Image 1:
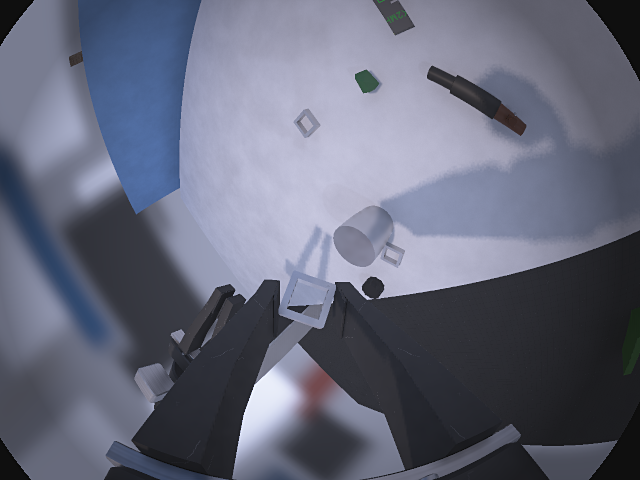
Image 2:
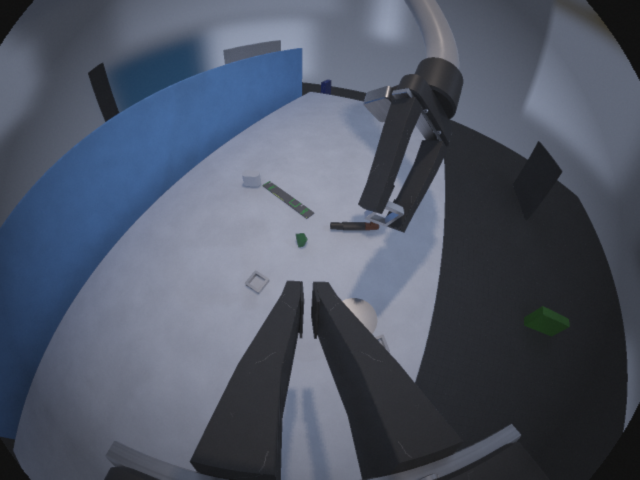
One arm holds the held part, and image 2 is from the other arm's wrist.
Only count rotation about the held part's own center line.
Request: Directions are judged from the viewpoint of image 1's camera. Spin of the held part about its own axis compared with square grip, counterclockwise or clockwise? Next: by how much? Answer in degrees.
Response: clockwise, 18°
